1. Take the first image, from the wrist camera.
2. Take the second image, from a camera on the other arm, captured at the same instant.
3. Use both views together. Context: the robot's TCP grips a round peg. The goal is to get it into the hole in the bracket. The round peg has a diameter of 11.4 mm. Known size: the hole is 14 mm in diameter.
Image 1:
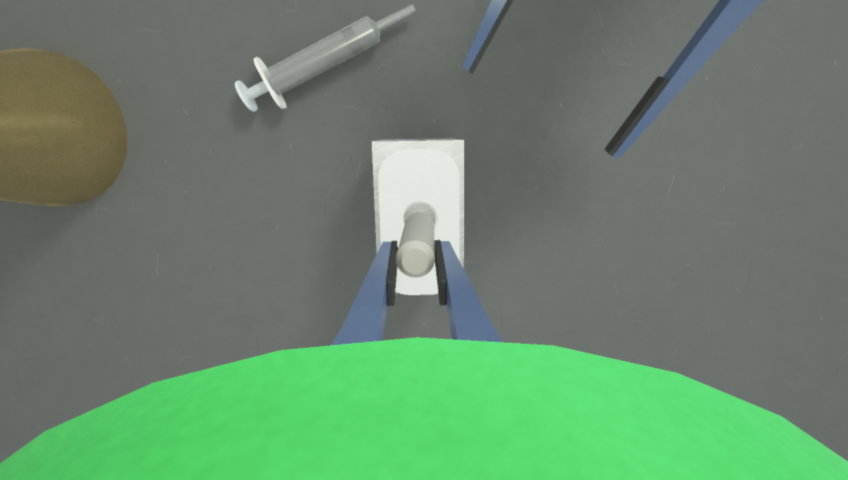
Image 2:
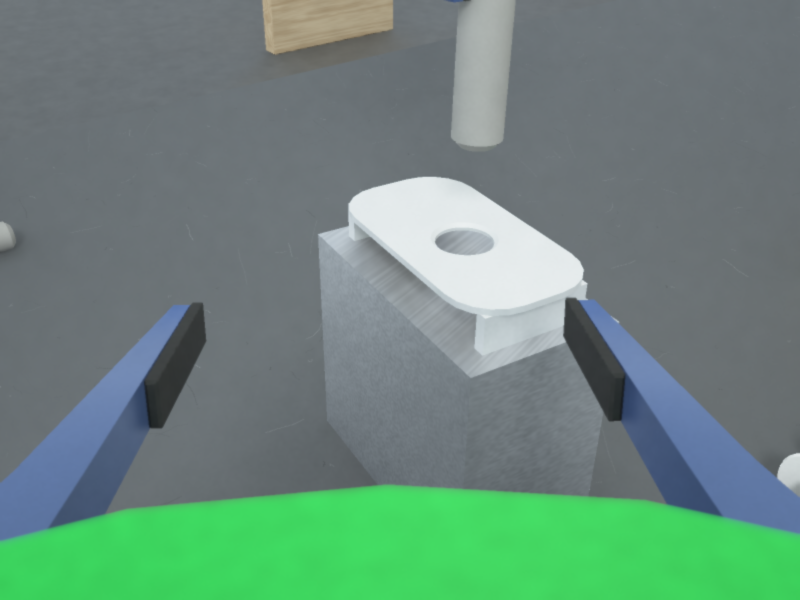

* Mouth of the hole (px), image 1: (419, 219)
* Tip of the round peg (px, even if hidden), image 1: (419, 225)
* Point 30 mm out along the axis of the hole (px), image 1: (420, 234)
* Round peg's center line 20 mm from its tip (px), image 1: (417, 239)
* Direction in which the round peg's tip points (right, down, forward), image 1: [0.02, -0.26, 0.96]
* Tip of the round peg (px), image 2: (476, 145)
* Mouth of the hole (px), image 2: (464, 238)
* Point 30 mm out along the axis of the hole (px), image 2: (471, 116)
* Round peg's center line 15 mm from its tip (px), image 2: (481, 77)
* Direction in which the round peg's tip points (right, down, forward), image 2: [-0.03, 0.86, 0.50]
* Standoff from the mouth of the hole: 24.1 mm
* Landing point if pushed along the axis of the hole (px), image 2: (470, 242)
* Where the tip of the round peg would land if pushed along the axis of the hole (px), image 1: (418, 214)
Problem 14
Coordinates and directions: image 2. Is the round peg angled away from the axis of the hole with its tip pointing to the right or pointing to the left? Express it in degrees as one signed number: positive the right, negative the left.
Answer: -1
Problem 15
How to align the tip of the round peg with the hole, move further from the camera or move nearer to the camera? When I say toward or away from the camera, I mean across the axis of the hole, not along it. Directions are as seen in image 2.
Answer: Further
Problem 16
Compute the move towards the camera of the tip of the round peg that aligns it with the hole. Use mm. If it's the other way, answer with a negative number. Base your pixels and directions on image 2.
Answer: -1.7
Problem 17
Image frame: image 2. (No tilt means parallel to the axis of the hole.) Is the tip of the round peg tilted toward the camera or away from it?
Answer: toward
